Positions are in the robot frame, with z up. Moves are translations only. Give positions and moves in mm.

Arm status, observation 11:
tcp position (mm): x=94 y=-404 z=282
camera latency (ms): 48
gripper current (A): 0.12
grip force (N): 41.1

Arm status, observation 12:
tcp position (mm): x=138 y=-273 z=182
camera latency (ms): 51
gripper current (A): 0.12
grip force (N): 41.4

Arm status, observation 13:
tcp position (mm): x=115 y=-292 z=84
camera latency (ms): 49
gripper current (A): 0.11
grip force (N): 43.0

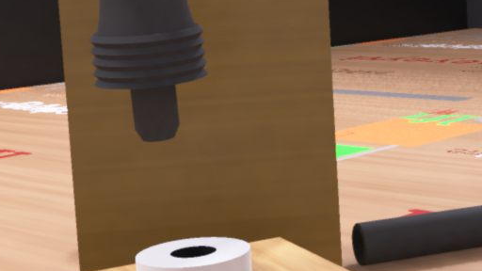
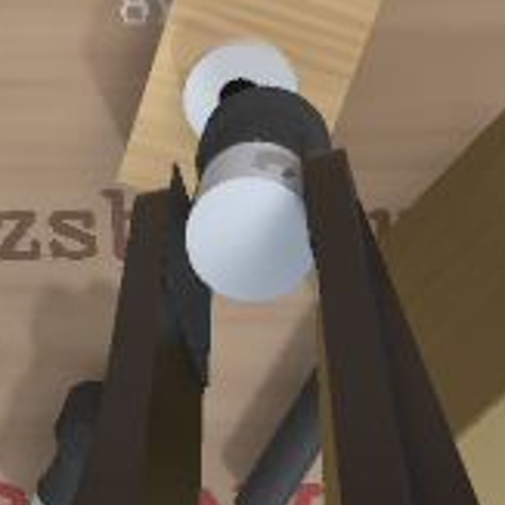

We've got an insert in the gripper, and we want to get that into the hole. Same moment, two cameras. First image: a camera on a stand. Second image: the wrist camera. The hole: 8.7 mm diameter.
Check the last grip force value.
43.0 N

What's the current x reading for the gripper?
115

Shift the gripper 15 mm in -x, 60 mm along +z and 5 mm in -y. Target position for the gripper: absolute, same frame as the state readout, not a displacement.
x=100 y=-297 z=144
